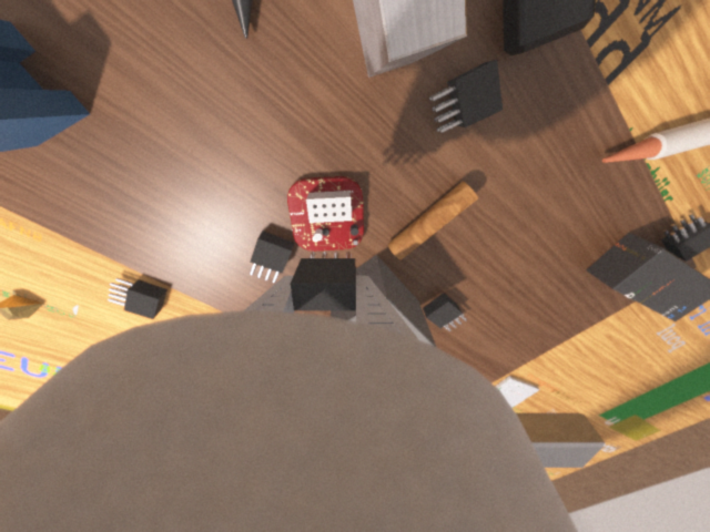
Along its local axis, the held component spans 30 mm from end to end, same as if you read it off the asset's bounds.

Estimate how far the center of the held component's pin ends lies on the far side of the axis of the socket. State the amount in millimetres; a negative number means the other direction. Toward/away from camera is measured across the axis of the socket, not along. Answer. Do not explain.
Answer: +7.2
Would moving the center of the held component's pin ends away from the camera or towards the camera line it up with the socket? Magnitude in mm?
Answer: towards, 7.2 mm
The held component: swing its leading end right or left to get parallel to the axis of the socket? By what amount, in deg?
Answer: left, 3°
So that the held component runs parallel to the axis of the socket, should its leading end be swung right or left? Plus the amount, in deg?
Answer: left, 3°
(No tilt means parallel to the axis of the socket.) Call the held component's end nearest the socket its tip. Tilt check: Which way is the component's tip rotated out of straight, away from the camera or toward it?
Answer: The tip is rotated 6° away from the camera.
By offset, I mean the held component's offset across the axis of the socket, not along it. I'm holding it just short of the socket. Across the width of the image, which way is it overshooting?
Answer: To the right.
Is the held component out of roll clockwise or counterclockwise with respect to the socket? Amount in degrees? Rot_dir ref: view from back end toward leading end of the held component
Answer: clockwise, 2°
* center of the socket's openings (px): (329, 210)
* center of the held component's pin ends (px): (331, 259)
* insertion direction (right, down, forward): [-0.05, -0.53, 0.84]
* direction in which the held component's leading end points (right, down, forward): [0.00, -0.44, 0.90]
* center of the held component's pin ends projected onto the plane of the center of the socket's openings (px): (333, 222)
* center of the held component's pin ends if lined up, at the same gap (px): (326, 244)
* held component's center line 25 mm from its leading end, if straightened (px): (329, 296)
